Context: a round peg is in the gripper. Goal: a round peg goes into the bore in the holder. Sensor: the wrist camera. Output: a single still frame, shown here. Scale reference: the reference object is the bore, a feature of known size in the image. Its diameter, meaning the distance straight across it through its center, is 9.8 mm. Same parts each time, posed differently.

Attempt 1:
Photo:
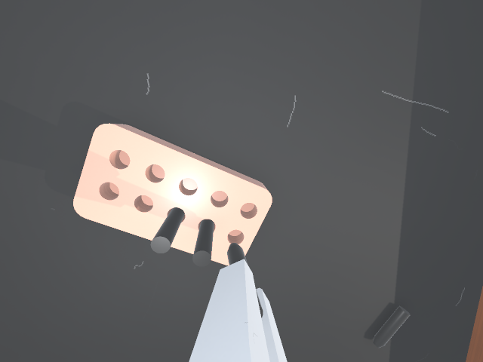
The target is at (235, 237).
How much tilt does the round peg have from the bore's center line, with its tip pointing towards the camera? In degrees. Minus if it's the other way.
-0.7

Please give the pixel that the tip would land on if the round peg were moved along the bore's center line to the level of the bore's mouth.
(232, 231)

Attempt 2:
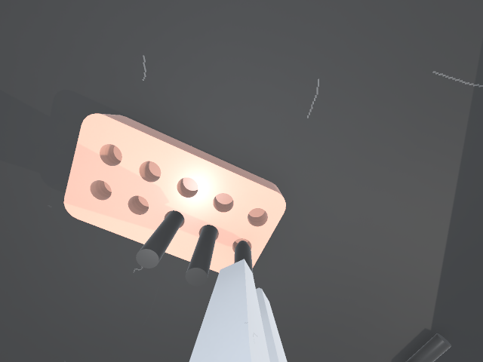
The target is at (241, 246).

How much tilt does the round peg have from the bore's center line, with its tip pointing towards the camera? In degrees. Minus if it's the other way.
0.0

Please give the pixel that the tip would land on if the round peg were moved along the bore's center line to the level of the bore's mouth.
(242, 244)

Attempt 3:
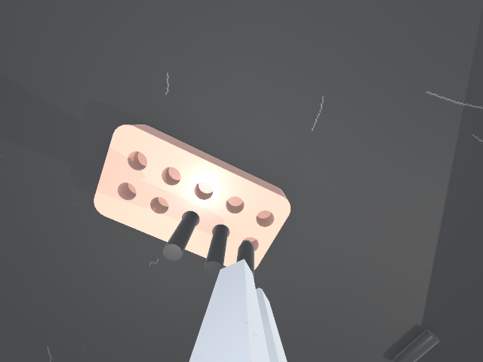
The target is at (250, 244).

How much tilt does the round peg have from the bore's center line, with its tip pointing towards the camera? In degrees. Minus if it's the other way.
0.4

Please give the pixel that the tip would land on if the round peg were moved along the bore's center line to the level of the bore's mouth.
(246, 233)
